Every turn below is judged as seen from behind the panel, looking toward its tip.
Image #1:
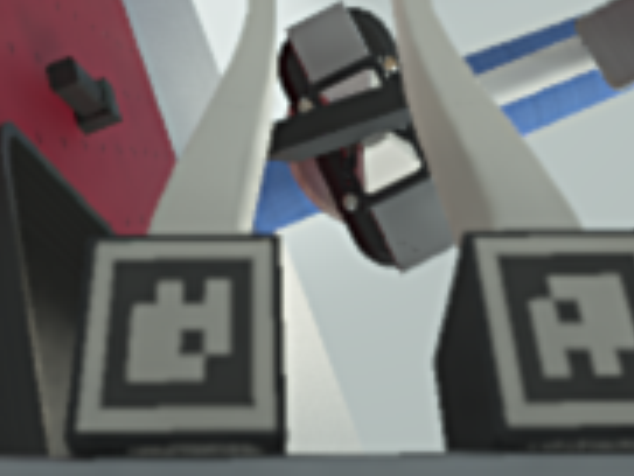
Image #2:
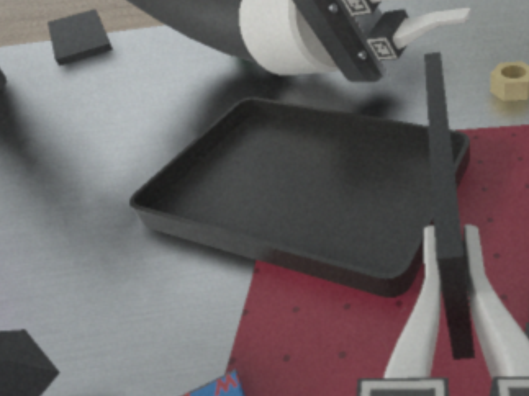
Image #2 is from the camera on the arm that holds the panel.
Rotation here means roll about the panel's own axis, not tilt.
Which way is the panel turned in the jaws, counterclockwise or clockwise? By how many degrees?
Counterclockwise, 7°
